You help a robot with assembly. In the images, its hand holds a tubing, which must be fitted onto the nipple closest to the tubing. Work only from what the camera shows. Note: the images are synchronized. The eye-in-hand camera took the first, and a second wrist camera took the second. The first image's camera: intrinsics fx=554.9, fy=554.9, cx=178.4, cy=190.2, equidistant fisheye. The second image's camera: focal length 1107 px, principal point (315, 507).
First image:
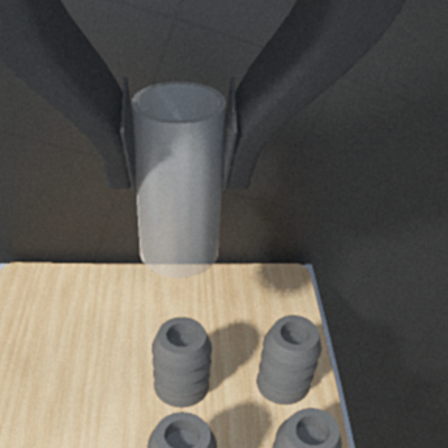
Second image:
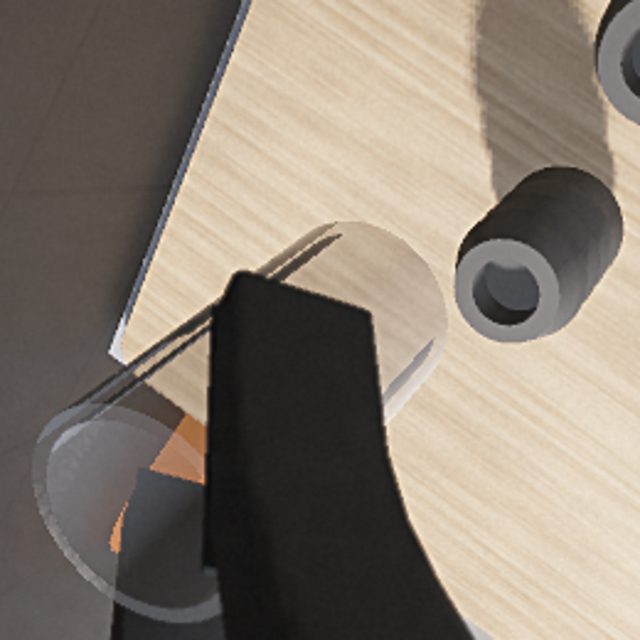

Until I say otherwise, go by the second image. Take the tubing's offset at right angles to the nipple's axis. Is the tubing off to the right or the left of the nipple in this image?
The left

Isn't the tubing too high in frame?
Yes

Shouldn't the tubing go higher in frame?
No
